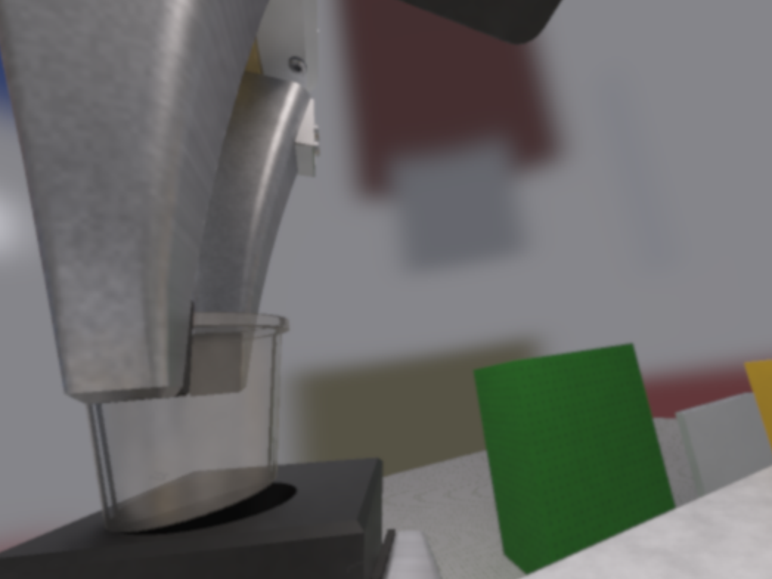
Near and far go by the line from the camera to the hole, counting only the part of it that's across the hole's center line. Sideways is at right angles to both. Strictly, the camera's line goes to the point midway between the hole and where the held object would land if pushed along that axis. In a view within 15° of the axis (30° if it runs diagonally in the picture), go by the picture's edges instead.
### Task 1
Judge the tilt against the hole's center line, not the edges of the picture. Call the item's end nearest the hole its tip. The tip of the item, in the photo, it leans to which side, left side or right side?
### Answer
right
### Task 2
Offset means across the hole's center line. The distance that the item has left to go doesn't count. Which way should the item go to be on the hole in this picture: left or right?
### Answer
right
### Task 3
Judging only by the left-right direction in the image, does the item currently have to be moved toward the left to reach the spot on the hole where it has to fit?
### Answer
No
